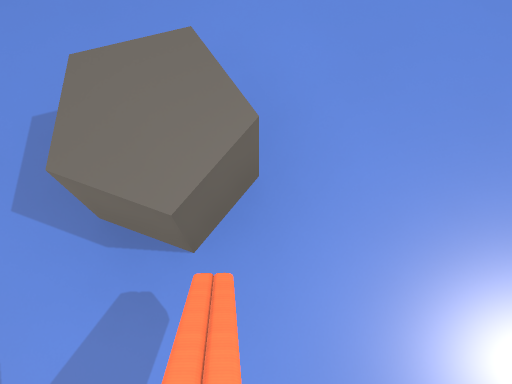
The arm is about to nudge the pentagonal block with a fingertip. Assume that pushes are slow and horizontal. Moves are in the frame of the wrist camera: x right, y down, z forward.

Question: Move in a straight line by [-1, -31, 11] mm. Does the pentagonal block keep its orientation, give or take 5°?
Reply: No.

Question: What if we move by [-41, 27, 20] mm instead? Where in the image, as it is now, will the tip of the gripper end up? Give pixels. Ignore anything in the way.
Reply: [74, 370]
